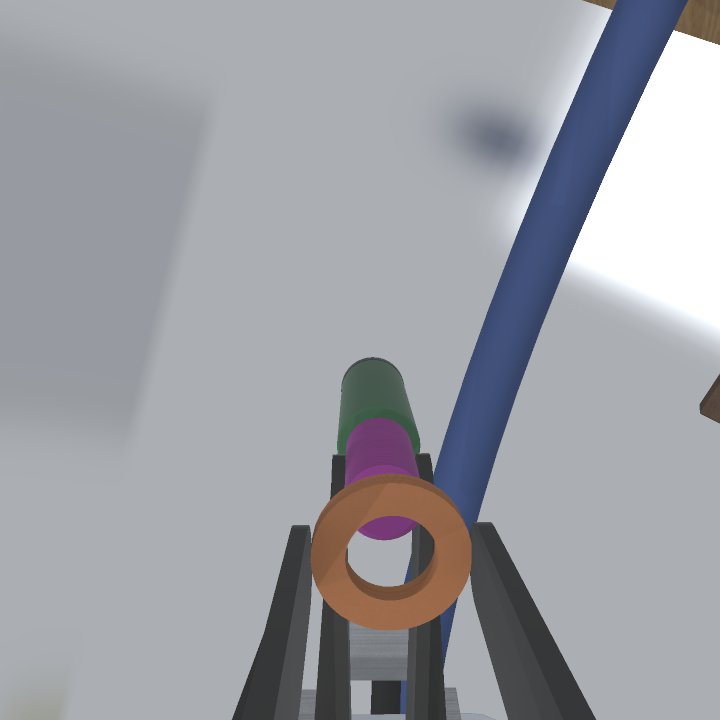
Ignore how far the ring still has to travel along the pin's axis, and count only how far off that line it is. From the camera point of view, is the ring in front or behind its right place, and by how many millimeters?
Behind, 5.0 mm
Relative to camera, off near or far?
Far
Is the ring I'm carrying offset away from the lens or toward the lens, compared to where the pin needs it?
It's offset away from the lens.
